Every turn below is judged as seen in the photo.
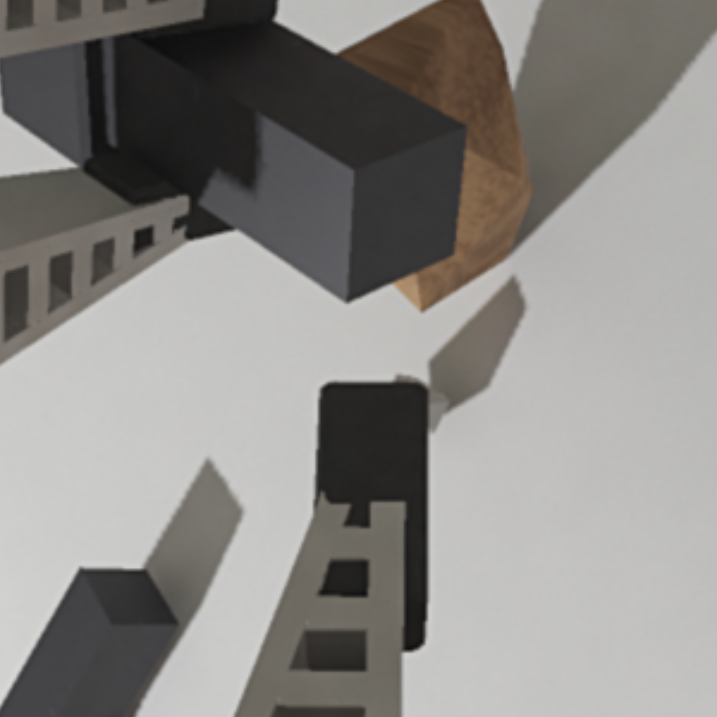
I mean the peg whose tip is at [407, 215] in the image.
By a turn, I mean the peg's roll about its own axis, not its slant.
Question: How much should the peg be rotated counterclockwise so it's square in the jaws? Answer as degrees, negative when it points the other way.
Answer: -7.5
